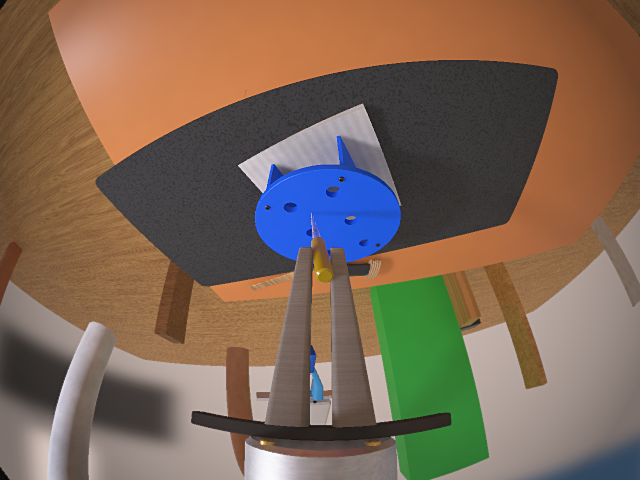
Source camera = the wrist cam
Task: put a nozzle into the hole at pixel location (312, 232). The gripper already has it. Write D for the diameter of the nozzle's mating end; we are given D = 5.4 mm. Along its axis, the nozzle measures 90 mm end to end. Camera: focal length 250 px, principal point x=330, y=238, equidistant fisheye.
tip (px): x=311, y=213
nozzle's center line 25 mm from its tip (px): x=314, y=224
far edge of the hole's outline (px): x=312, y=236
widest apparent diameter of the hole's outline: 13 px
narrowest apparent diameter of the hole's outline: 8 px
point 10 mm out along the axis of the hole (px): x=312, y=242
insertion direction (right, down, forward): [-0.04, -0.81, 0.59]
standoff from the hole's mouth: 0.4 mm
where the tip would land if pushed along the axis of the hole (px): x=311, y=212
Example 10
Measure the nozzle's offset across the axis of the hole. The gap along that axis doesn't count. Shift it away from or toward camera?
Away
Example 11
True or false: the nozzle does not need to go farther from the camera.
False
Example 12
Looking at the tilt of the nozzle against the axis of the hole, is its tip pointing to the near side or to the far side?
far side
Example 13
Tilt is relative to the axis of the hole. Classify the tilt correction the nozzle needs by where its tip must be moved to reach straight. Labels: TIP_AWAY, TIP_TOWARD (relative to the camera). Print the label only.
TIP_TOWARD
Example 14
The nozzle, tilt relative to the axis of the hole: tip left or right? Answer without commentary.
left
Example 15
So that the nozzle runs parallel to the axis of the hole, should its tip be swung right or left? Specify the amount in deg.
4° right
